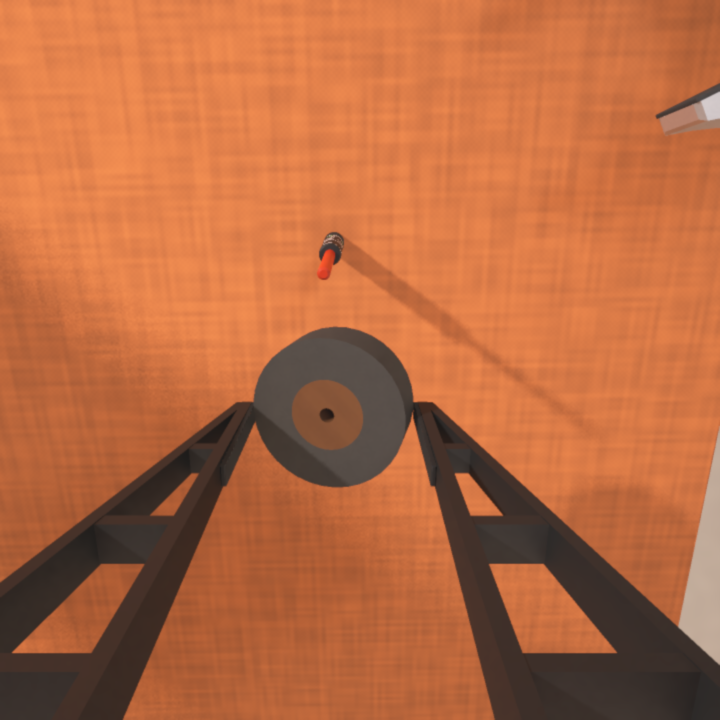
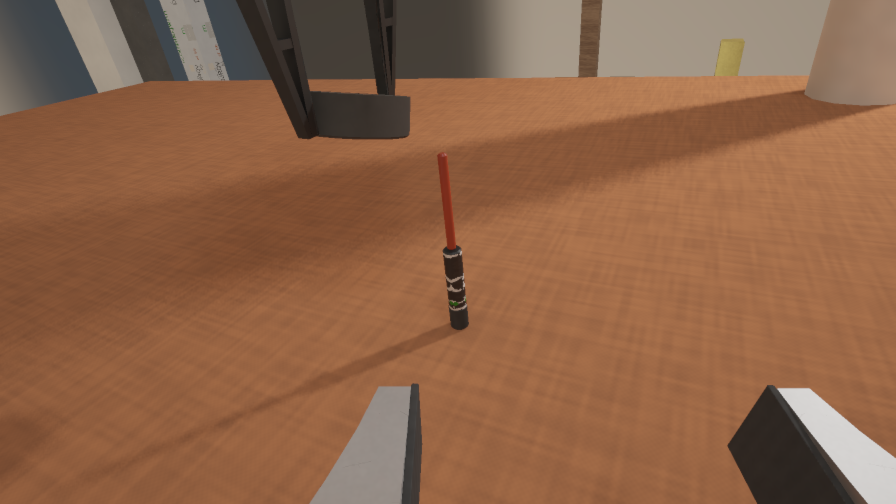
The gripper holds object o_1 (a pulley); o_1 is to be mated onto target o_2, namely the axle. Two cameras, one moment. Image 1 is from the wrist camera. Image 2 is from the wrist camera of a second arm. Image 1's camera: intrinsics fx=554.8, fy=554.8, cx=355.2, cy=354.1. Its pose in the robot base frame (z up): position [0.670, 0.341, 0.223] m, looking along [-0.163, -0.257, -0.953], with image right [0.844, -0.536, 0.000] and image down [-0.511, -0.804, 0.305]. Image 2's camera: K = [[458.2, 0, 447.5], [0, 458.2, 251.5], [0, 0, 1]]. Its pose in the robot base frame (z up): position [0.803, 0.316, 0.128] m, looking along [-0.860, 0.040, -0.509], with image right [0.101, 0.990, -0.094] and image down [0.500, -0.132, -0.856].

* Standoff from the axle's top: 0.7 cm
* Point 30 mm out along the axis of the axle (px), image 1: (315, 297)
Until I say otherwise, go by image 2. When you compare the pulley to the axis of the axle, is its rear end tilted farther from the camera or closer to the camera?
Farther
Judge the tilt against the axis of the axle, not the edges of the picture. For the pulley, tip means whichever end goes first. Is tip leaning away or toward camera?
toward
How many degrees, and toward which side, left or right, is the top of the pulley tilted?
9.9 degrees, right
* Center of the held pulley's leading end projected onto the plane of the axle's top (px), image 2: (358, 151)
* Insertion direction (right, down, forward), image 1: [0.00, -0.30, 0.95]
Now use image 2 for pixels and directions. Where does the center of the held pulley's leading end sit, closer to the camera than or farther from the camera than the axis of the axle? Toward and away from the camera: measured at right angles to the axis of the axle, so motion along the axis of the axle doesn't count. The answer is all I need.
Farther
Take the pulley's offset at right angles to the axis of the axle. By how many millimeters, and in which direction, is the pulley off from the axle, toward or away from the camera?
14 mm away from the camera
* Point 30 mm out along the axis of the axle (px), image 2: (432, 60)
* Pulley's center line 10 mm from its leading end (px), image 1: (331, 409)
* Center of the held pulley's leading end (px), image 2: (355, 134)
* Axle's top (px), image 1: (323, 274)
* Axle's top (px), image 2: (441, 153)
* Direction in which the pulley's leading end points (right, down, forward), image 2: [-0.05, 0.94, 0.33]
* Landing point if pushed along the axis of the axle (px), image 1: (342, 388)
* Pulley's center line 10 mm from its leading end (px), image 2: (355, 105)
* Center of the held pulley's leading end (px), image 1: (341, 396)
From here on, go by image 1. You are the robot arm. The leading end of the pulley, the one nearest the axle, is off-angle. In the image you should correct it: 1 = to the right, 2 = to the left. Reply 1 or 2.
2
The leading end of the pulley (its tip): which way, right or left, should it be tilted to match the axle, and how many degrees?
Left, 14.4°
